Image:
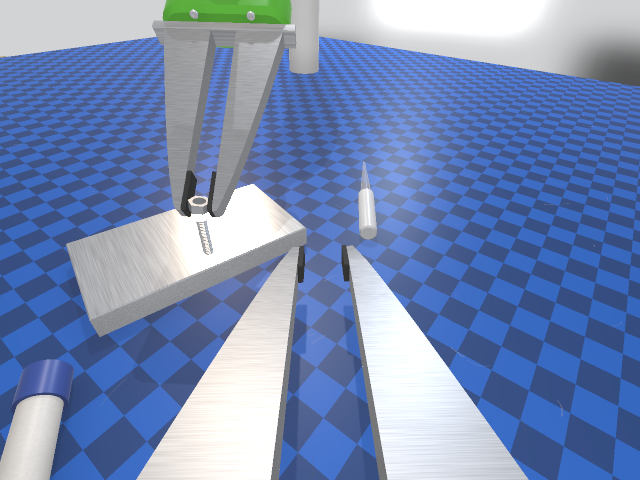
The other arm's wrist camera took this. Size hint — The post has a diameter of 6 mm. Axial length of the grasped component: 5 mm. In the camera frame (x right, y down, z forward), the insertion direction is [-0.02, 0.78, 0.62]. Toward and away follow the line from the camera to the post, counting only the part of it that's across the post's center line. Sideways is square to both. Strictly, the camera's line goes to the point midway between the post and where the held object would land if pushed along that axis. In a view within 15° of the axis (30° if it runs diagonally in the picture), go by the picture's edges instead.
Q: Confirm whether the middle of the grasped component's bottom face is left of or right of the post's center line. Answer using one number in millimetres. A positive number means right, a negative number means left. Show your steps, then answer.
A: Leading end at [199, 209], post at [201, 219]
Gap along the axis ≈ 5.2 mm
Pushed straight on, it lands at [201, 217]
Its miss has a component of 0.6 px right
Scale that way ≈ 2.03 px/mm
Offset = 0.6 / 2.03 = 0.3 mm
Answer: 0.3
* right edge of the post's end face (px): [207, 217]
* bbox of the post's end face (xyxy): [195, 215, 207, 222]
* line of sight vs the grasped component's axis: 57°
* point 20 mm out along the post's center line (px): [193, 185]
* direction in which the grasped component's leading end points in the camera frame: [-0.16, 0.79, 0.59]
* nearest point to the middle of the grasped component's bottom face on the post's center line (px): [199, 210]
